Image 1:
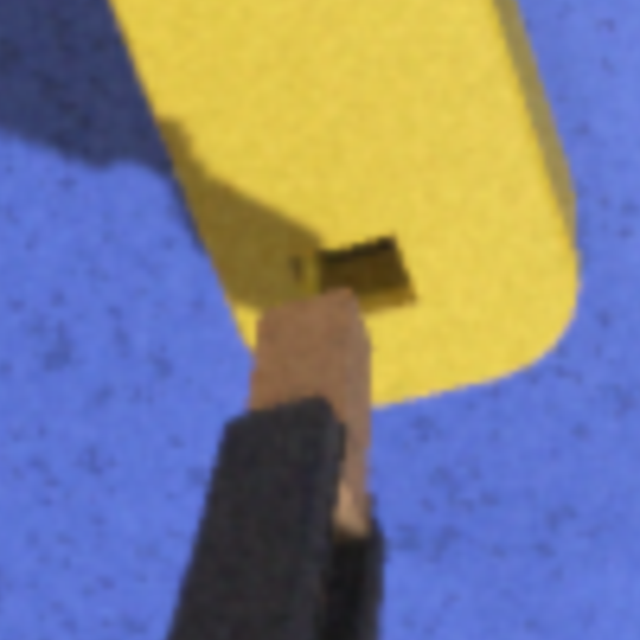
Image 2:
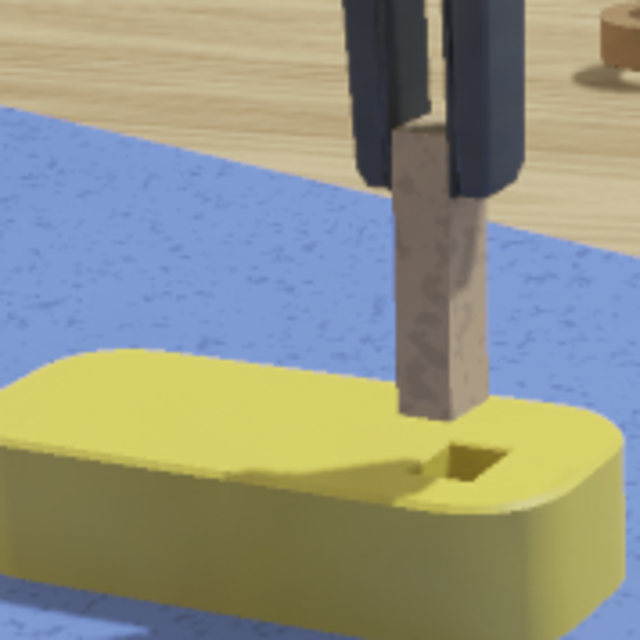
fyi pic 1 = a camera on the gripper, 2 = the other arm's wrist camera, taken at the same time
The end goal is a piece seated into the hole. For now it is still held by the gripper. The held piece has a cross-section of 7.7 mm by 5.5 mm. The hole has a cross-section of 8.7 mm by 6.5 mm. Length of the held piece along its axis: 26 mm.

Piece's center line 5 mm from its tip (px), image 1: (313, 360)
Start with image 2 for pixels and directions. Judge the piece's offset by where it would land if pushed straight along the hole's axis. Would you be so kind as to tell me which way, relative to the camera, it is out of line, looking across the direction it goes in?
Toward the camera
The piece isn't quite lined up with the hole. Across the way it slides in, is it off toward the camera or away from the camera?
toward
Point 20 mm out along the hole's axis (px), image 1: (333, 415)
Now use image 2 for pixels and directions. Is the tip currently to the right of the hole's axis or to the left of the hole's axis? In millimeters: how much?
Left, 1.3 mm
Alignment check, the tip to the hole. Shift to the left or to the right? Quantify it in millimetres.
Right, 1.3 mm
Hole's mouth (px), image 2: (459, 460)
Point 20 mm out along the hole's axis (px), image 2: (450, 255)
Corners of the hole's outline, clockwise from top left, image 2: (407, 471), (449, 440), (510, 449), (469, 481)
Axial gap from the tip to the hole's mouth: 6.2 mm
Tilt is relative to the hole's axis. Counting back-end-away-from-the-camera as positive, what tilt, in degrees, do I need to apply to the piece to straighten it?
-3 degrees
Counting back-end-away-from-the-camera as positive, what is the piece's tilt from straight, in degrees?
3 degrees
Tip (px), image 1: (315, 328)
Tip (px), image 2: (443, 407)
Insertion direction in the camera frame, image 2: [0.03, 0.91, 0.40]
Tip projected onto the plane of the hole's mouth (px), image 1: (322, 289)
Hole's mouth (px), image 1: (354, 282)
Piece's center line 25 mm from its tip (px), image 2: (439, 139)
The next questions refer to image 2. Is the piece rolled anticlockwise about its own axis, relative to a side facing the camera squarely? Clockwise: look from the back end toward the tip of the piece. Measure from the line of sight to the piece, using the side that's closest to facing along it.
No
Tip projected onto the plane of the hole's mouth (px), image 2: (445, 470)
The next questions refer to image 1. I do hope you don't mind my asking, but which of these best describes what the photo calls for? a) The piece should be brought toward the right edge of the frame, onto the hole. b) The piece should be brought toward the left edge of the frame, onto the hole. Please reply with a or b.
a
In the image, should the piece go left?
No
